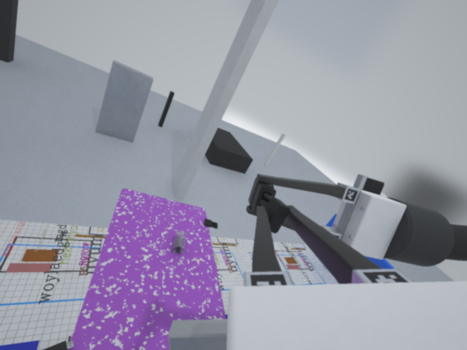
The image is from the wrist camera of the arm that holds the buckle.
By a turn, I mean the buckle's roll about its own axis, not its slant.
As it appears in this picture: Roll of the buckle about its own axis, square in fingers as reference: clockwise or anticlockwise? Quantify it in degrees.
29 degrees clockwise
